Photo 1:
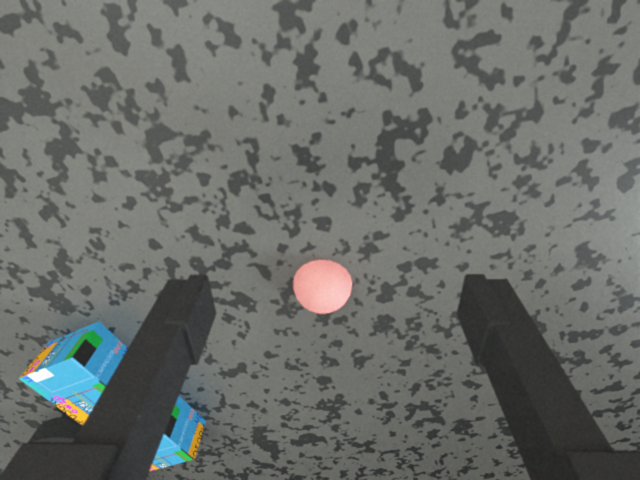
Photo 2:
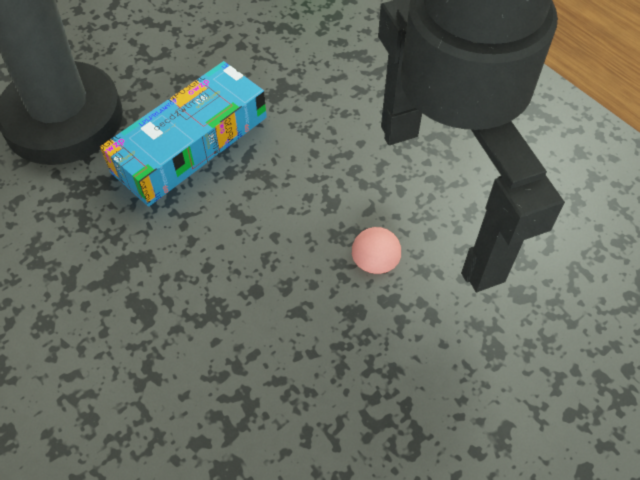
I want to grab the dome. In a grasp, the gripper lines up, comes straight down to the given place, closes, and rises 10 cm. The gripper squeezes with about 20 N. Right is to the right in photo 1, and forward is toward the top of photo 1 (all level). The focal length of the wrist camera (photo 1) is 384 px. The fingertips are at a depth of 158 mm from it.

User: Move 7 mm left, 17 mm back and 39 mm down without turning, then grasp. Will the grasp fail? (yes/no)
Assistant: yes

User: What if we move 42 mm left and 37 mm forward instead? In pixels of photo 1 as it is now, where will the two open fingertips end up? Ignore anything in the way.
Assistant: [85, 214] and [362, 212]

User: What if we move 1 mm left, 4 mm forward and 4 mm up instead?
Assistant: [206, 293] and [462, 293]
